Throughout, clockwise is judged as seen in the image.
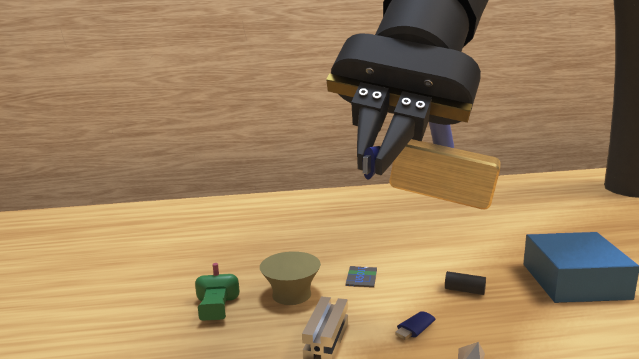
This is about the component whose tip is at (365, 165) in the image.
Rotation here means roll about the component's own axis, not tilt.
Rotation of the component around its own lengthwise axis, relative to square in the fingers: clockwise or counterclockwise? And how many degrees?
11° counterclockwise
